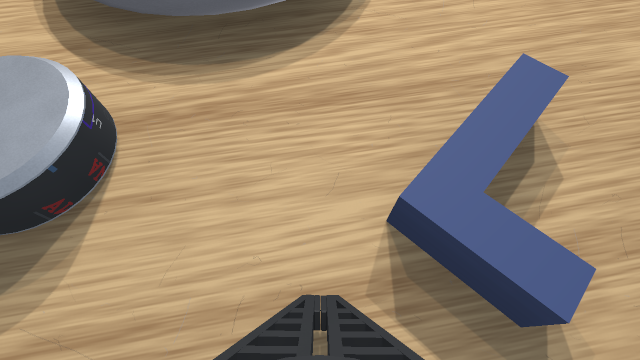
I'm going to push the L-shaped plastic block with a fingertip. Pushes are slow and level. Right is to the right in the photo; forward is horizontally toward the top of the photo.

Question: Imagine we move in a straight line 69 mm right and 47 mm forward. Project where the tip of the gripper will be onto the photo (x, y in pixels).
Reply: [465, 198]

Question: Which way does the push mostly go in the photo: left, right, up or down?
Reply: right

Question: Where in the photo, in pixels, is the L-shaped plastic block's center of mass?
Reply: [484, 177]

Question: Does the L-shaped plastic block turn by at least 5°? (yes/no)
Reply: no
